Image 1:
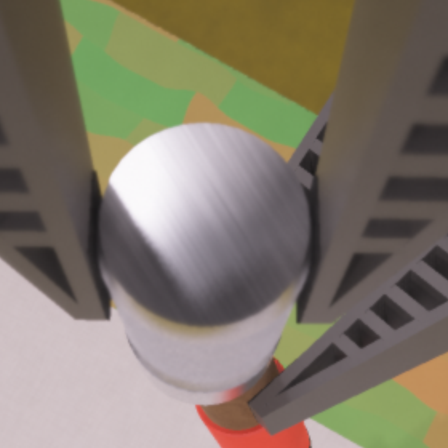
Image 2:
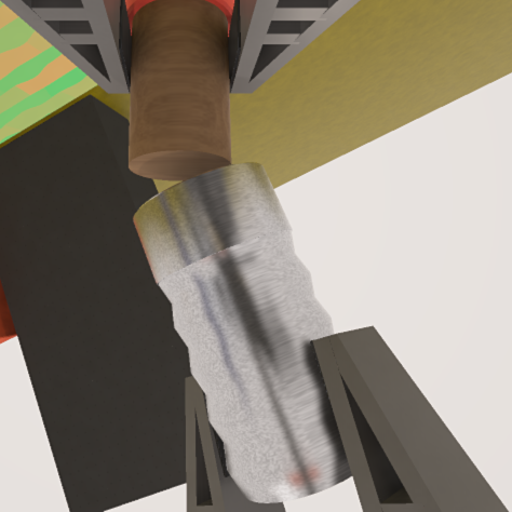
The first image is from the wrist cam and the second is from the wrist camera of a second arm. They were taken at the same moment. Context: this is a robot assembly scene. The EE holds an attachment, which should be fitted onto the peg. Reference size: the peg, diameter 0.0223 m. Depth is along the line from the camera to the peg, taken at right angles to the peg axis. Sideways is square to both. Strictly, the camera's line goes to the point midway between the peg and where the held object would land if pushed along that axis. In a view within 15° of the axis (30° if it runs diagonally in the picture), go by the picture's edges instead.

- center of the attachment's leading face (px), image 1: (203, 333)
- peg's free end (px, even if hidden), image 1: (207, 326)
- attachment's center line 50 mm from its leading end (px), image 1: (204, 242)
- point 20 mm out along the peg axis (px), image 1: (181, 275)
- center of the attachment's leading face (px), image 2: (198, 194)
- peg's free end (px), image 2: (179, 167)
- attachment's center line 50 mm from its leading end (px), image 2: (295, 429)
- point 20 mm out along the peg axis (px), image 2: (179, 260)
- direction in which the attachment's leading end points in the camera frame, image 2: [-0.36, -0.90, 0.26]
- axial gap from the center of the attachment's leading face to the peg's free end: 5.5 mm
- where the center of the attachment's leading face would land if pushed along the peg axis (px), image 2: (198, 170)
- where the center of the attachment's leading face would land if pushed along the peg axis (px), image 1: (210, 345)
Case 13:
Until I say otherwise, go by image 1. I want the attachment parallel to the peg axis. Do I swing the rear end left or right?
left
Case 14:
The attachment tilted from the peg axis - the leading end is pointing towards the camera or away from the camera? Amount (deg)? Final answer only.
away, 20°
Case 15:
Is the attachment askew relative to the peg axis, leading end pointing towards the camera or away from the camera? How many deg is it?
away, 20°
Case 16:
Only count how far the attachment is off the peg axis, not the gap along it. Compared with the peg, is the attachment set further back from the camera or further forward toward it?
Further forward
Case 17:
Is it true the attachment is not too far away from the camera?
Yes
